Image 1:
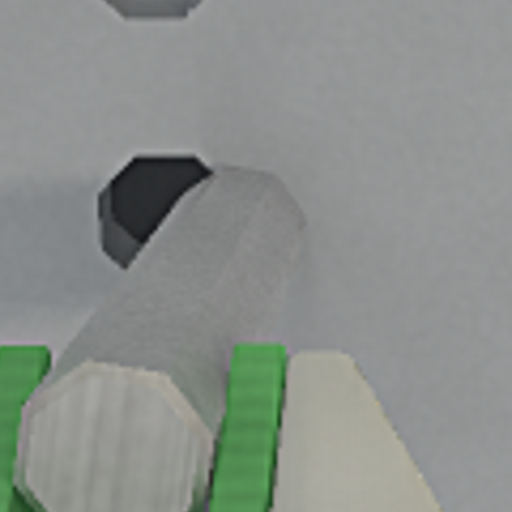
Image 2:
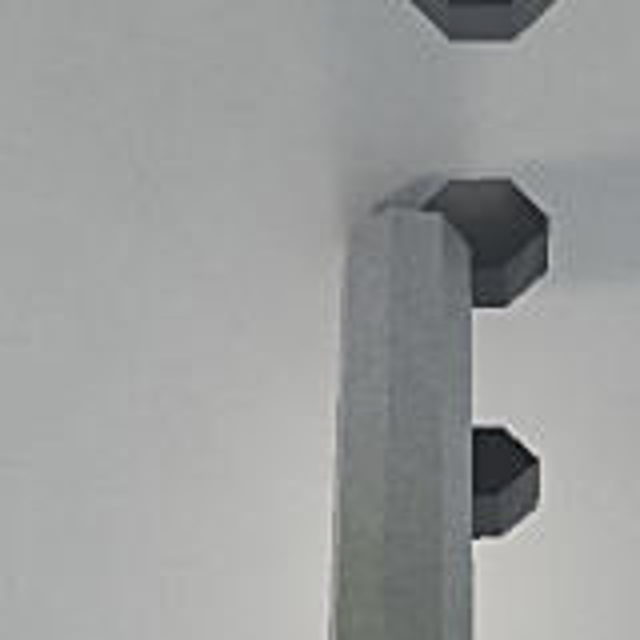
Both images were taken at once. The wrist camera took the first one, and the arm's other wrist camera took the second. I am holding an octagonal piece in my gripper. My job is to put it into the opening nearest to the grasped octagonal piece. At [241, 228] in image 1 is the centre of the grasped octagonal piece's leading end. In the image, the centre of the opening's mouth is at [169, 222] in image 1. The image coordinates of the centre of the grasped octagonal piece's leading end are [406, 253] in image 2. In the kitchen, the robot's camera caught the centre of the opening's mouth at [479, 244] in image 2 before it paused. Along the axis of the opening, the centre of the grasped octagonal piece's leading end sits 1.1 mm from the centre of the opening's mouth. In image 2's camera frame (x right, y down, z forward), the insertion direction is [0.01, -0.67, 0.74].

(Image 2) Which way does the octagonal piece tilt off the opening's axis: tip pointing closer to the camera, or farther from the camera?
closer
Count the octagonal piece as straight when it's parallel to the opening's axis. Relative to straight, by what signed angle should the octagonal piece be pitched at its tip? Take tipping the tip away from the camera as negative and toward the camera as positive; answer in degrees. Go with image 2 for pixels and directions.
-12°
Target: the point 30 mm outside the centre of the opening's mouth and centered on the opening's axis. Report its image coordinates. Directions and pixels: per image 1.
[108, 431]
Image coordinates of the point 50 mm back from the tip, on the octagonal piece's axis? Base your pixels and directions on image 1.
[147, 398]
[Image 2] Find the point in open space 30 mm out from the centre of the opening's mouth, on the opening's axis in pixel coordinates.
[491, 514]
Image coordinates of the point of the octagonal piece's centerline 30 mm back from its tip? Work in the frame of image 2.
[400, 622]
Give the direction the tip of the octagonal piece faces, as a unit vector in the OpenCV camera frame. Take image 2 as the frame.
[0.01, -0.81, 0.58]
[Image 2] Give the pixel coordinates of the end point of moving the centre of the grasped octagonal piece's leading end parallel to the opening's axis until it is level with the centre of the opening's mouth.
[406, 245]
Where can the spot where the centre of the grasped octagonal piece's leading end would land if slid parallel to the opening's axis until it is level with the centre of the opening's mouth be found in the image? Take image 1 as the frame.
[243, 222]
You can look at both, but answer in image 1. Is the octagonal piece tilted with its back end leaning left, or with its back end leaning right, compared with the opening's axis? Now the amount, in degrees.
left, 3°
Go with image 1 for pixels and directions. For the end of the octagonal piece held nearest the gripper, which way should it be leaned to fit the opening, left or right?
right
